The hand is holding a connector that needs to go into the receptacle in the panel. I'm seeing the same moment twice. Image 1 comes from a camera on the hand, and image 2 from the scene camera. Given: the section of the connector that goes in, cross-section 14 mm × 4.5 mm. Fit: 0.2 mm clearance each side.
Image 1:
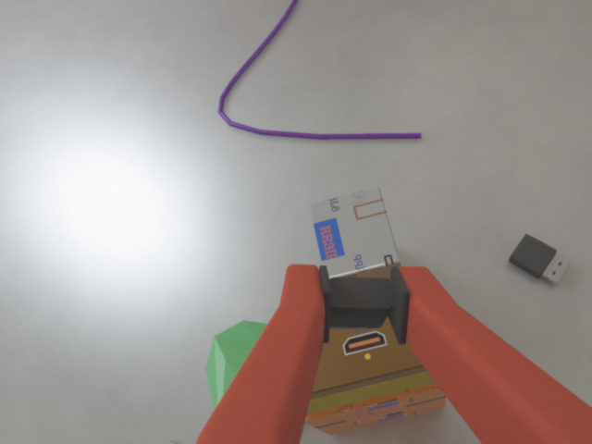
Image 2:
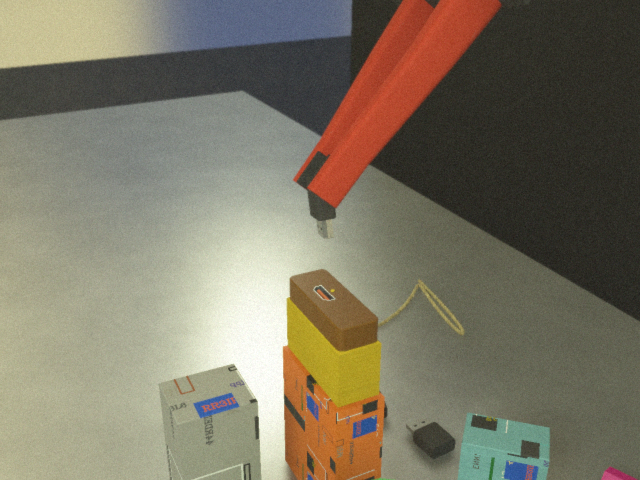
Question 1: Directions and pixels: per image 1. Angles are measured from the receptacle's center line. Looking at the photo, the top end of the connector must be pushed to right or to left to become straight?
left

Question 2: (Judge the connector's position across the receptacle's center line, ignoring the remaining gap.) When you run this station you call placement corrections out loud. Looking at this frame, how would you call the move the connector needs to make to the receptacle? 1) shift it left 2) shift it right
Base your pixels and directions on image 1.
2

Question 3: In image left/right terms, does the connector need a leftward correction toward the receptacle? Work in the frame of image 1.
No

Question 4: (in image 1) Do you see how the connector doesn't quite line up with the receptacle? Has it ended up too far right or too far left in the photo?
It's ended up too far left.

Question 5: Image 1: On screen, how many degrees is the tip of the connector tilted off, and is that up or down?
3°, down

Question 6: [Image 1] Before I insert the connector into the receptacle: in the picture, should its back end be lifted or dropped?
Dropped

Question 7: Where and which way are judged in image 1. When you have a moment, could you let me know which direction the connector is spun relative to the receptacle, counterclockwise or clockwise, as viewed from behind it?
Clockwise
